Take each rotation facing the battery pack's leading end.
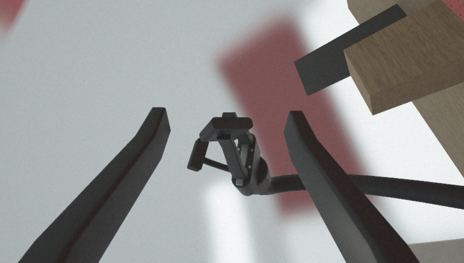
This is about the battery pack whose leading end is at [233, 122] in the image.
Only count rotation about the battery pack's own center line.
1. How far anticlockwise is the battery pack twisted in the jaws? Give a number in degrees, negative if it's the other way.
24
